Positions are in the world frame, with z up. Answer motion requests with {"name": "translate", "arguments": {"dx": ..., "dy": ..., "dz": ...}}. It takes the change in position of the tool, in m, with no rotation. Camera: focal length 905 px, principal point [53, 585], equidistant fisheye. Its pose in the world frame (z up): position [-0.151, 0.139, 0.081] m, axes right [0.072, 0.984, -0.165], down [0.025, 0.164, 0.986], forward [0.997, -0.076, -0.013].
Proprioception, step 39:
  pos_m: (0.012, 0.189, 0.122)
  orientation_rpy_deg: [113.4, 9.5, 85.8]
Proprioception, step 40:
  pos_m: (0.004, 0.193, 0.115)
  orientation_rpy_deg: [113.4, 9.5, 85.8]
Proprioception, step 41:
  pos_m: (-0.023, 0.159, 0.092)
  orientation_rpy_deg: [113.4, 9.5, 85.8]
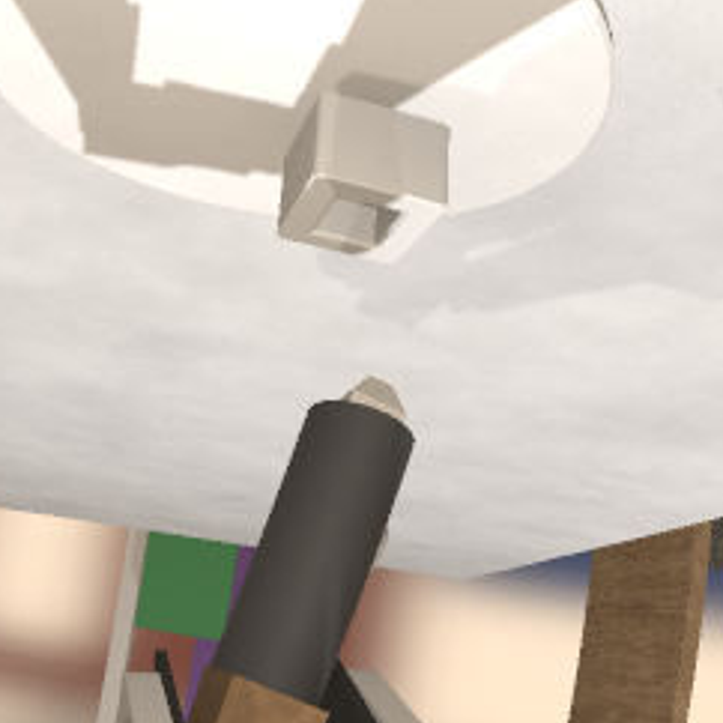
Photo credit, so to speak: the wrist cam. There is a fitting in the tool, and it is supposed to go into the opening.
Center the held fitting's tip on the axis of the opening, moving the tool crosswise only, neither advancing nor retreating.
{"name": "translate", "arguments": {"dx": -0.001, "dy": -0.005, "dz": 0.000}}
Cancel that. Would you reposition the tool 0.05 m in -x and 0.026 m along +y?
{"name": "translate", "arguments": {"dx": -0.050, "dy": 0.026, "dz": 0.000}}
